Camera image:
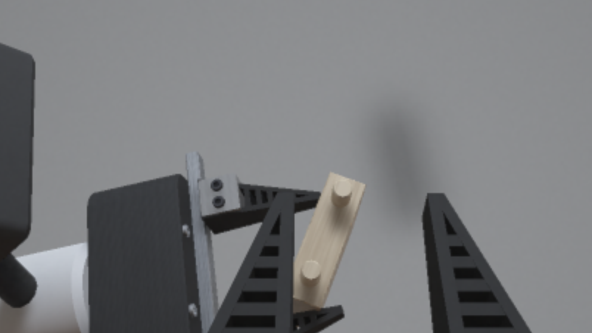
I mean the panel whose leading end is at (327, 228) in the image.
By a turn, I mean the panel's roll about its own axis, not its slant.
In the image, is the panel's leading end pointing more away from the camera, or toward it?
Toward

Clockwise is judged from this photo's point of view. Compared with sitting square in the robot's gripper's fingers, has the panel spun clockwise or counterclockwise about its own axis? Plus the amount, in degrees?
Clockwise, 29°
